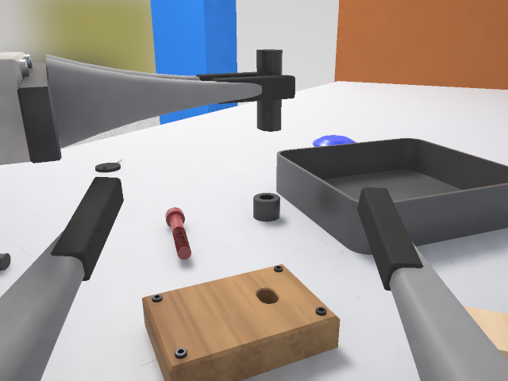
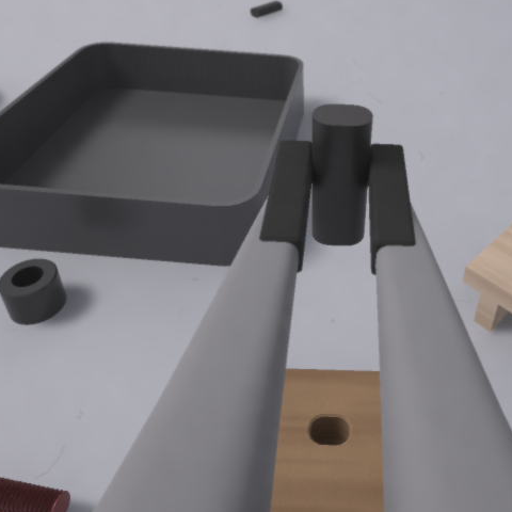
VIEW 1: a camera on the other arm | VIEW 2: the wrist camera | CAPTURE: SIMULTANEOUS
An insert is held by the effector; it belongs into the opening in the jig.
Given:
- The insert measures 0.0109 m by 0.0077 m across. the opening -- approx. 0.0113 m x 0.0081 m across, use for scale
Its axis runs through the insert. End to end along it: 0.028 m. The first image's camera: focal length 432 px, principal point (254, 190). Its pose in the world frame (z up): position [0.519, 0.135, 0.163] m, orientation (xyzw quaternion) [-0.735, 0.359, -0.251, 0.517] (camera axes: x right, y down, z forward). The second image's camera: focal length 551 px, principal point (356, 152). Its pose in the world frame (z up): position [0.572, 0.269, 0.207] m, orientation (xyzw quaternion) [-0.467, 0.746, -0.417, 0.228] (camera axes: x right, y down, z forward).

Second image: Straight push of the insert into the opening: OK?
Yes. It's lined up and straight, so push it straight in.
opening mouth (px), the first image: (267, 295)
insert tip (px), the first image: (268, 128)
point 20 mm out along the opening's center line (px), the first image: (267, 254)
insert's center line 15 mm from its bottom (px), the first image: (269, 87)
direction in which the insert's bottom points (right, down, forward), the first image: [0.01, 0.94, 0.34]
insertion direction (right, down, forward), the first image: [0.00, 0.94, 0.34]
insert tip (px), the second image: (338, 232)
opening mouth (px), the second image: (329, 429)
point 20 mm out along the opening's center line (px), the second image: (331, 386)
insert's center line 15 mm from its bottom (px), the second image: (340, 173)
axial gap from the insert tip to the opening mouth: 72.8 mm
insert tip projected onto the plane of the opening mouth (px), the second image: (329, 429)
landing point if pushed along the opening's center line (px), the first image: (267, 295)

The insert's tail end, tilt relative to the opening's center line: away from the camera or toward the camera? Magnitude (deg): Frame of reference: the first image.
0 degrees
